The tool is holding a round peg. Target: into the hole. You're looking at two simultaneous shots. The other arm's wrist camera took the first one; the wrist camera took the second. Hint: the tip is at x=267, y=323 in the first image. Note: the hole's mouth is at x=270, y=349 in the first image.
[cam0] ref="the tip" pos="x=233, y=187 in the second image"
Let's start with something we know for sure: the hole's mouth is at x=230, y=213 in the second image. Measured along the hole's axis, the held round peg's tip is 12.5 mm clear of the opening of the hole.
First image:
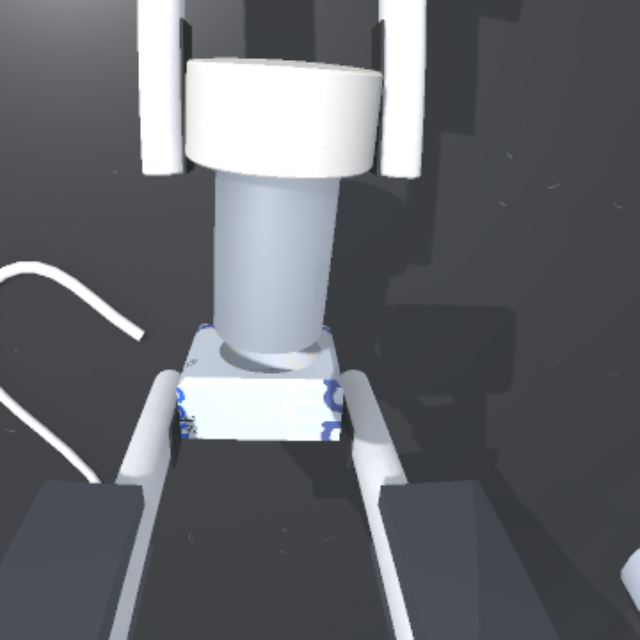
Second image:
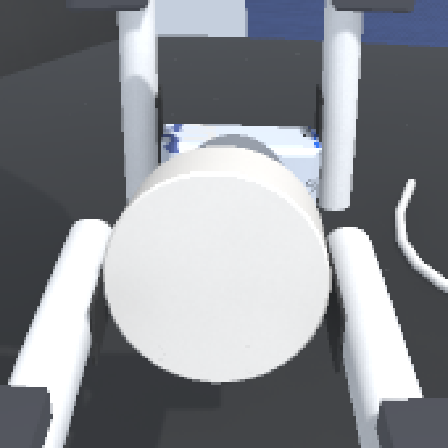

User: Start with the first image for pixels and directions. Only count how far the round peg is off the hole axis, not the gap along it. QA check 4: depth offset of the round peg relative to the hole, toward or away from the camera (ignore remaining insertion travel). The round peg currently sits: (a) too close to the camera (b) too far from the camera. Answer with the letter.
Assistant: a

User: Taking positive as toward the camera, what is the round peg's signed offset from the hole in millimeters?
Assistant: +12.5 mm

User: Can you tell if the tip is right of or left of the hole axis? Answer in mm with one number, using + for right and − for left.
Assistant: -0.6

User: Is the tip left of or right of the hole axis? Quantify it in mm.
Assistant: 0.6 mm left

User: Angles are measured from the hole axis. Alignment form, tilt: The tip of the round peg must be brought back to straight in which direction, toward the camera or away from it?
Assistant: The tip must be brought back 8° toward the camera.

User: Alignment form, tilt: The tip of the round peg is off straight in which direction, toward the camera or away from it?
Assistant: The tip is off straight by 8° away from the camera.
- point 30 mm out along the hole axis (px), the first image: x=270, y=236
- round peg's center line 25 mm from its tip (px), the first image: x=274, y=220
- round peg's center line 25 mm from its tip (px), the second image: x=227, y=221
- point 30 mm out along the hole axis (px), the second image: x=229, y=272
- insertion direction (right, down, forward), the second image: [0.00, -0.41, 0.91]
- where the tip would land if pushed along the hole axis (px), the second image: x=233, y=167
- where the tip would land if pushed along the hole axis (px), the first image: x=267, y=371

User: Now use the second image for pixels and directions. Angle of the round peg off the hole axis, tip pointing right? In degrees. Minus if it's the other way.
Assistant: 3

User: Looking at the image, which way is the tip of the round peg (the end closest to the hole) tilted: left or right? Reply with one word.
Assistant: right
